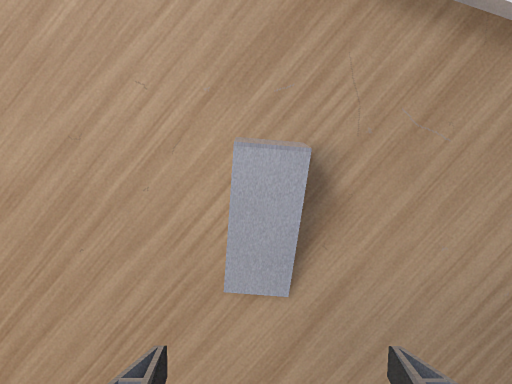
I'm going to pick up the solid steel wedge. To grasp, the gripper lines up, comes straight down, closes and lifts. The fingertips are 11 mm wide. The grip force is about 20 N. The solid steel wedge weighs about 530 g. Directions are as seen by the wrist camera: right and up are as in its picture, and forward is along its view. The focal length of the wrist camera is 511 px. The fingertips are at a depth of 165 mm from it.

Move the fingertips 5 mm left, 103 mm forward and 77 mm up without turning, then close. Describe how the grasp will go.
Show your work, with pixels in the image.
Open fingertips: (193, 148) and (328, 150)
Their height above the table: 12 mm
Way in: clear.
The fingers overlap it by 26 mm from their tips.
Width at the pads: 37 mm
Once gripped, the pads press on it head-on.
Weight: about 530 g
Center of mass: (265, 200), 29 mm horizontally from the middle of where it's gripped
The pads can hold that.
Answer: It's held firmly, and lifts cleanly.
